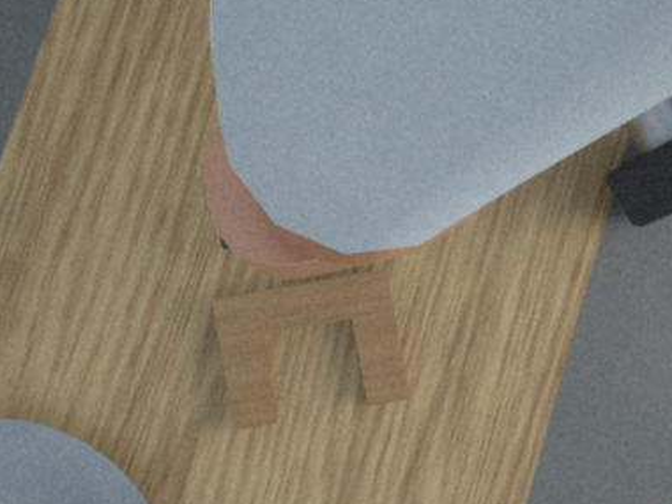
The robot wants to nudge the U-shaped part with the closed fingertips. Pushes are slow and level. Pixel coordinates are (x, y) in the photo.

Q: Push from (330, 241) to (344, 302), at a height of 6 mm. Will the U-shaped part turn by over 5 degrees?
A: Yes
